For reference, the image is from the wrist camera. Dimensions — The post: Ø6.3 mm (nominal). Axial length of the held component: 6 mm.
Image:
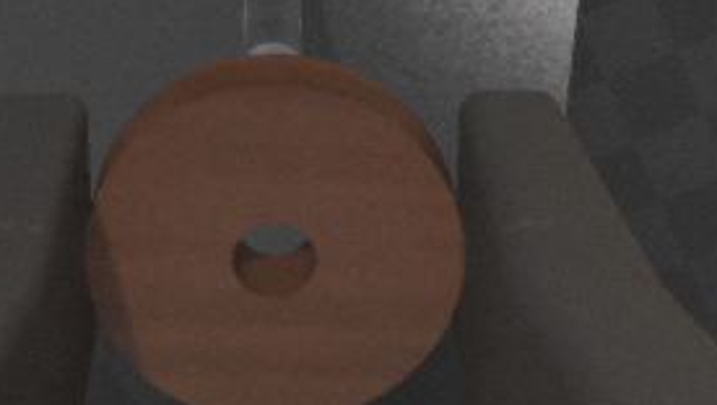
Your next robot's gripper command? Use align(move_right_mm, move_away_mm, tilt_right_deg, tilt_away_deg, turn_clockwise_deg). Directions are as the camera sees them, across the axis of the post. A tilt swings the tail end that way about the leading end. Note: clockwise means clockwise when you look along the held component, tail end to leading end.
align(0.0, 0.1, 0, 0, 0)
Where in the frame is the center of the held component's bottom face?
[273, 218]
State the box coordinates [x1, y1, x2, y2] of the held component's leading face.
[94, 52, 454, 374]
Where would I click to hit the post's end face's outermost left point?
[241, 71]
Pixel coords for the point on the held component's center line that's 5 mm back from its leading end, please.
[274, 250]
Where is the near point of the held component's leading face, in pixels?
[272, 51]
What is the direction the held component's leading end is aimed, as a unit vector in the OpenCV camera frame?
[0.02, -0.27, 0.96]
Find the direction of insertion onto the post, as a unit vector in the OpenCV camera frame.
[0.02, -0.27, 0.96]
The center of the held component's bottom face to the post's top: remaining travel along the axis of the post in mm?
29 mm
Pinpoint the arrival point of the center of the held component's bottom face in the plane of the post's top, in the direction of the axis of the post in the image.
[272, 70]
